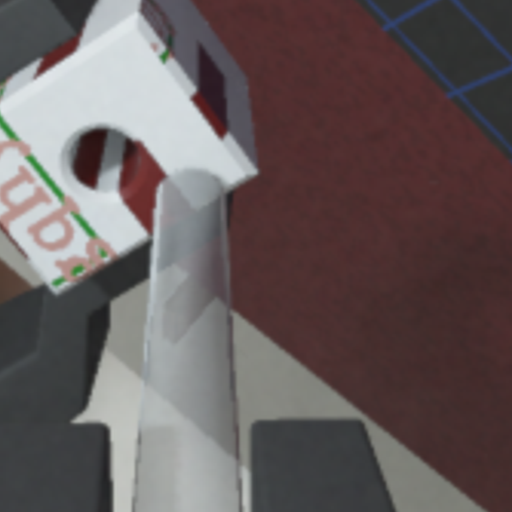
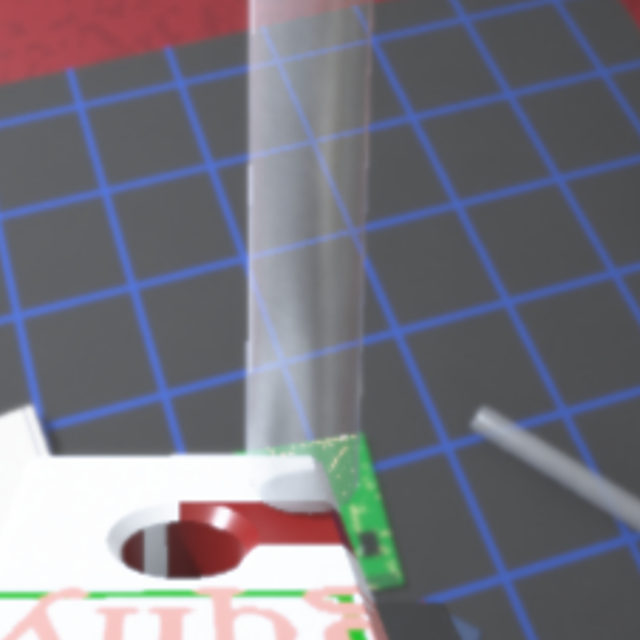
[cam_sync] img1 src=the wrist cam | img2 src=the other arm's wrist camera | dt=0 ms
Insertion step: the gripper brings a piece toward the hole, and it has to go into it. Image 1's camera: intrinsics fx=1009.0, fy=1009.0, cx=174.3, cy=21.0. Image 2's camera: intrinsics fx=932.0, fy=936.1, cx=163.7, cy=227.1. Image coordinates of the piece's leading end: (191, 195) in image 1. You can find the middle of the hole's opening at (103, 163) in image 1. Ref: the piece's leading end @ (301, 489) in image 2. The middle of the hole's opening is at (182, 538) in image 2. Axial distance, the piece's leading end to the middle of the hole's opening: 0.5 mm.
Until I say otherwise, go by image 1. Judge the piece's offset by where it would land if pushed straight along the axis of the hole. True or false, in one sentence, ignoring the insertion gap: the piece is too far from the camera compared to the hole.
True, it is too far from the camera.
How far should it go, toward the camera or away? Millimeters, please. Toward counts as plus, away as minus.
+3 mm
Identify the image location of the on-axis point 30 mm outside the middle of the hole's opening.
(80, 283)
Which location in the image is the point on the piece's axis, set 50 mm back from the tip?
(188, 447)
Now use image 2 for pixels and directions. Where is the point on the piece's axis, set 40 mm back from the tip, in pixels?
(310, 27)
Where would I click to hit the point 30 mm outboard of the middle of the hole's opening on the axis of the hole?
(180, 169)
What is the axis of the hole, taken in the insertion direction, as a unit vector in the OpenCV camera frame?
[0.01, 0.98, 0.18]
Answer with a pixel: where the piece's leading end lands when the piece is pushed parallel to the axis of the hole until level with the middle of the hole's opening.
(301, 494)
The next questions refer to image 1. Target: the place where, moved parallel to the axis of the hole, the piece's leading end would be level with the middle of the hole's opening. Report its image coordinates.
(191, 193)
